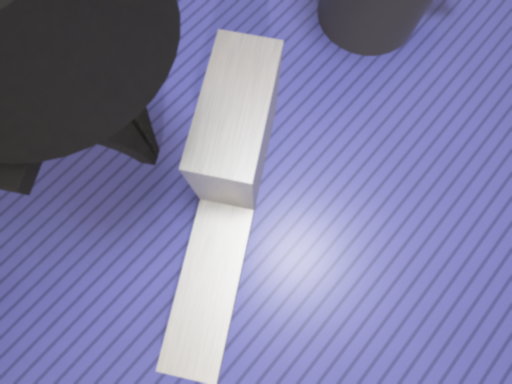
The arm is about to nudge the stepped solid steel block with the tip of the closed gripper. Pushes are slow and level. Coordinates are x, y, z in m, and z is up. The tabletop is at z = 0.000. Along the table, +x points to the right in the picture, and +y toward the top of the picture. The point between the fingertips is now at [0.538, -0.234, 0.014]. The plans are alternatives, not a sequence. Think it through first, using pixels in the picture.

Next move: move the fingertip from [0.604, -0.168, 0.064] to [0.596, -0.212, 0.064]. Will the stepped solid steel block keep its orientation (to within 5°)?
Center of mass: [232, 165]
Path: [258, 0] to [241, 75]
The line of the push goes through the center of mass.
That leaves almost no lever to turn it.
Answer: Yes.

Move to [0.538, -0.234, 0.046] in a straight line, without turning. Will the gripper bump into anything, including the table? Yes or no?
Path of the gripper's tip: [150, 156] to [130, 134]
Height above the table: 0.014 m to 0.046 m
Nothing is in the way.
Answer: No
